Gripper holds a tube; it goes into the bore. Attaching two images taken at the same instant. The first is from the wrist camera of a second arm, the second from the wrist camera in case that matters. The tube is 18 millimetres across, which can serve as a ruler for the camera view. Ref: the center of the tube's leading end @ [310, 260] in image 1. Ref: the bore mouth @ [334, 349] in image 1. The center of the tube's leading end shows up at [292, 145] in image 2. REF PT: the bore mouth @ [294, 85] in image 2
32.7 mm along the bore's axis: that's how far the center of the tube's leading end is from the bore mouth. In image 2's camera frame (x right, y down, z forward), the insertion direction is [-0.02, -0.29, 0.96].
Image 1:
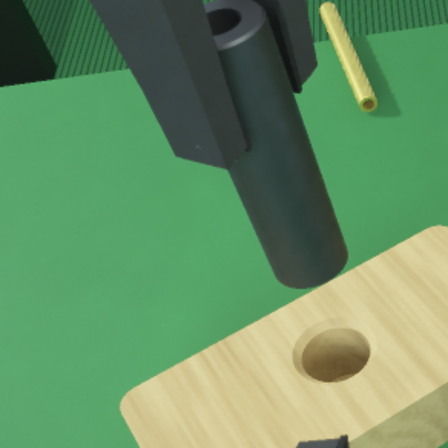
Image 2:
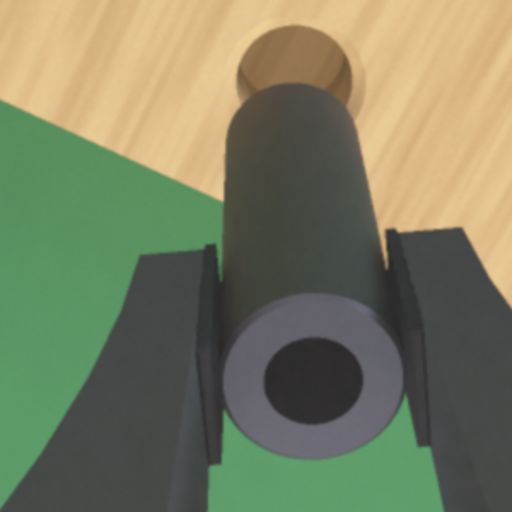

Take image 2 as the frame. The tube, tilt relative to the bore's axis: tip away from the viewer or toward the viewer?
Toward

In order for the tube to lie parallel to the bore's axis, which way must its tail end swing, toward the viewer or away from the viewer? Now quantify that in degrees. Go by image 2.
Toward, 3°

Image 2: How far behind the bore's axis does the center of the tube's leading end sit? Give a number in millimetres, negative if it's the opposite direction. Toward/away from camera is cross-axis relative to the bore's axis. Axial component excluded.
-0.7
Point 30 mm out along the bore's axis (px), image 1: [308, 271]
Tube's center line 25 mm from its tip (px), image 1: [277, 177]
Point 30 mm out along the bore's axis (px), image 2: [300, 144]
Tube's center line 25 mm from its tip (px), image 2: [299, 222]
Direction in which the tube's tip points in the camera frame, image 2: [-0.03, -0.34, 0.94]
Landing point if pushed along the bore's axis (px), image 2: [286, 81]
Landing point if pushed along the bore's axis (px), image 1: [339, 347]
